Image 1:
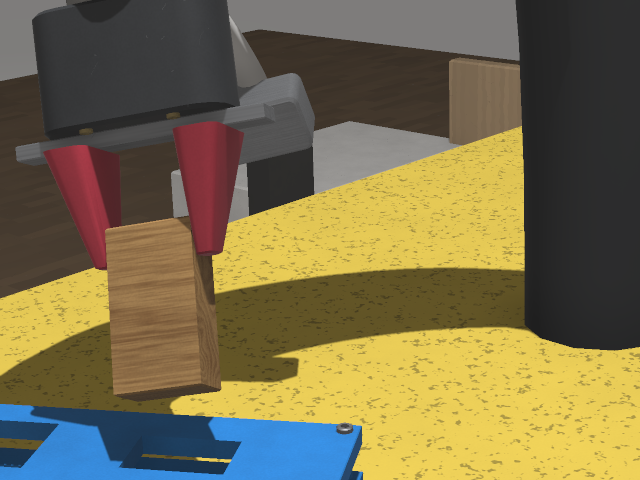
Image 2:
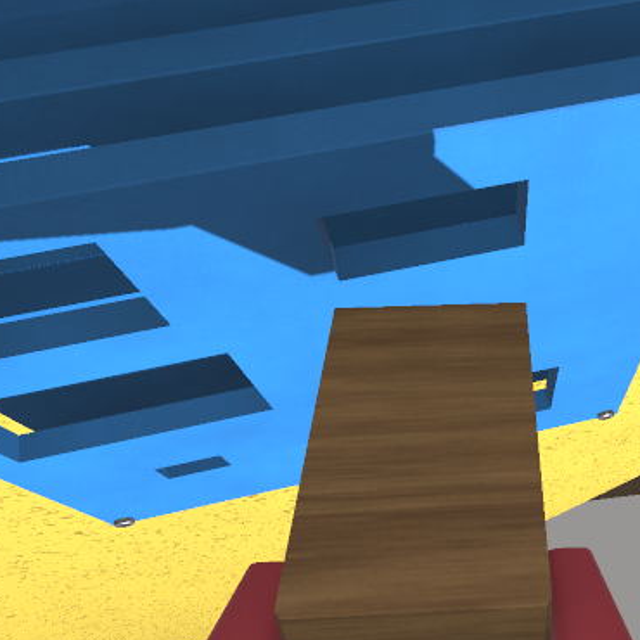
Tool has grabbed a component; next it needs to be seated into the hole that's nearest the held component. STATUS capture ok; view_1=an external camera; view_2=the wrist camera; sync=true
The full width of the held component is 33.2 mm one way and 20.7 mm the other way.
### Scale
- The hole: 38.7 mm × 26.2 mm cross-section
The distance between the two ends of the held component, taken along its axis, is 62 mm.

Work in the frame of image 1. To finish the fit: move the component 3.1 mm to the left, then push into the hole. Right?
Not yet. That move goes the wrong way. Tilt the component's rear end 31.8° toward the viewer, pivoting on its leading end. Roll it 2.5° anticlockwise, as seen from its rear end. Move the component 3.1 mm to the right. Then push it straight in.
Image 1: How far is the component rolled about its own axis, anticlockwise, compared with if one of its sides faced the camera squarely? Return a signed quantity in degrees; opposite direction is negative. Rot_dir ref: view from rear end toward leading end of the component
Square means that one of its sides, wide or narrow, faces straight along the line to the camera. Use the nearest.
-21.6
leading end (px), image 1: [168, 394]
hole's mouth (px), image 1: [181, 454]
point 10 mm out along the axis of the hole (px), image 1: [179, 429]
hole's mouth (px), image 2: [428, 233]
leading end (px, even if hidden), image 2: [434, 348]
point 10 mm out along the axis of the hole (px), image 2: [438, 279]
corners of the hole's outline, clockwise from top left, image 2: [314, 218], [528, 179], [524, 245], [339, 281]
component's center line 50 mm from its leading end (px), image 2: [424, 579]
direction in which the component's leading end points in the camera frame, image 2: [-0.07, -0.62, 0.78]
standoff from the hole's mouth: 23.6 mm
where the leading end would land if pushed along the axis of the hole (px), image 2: [411, 235]
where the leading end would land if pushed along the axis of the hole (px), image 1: [172, 453]
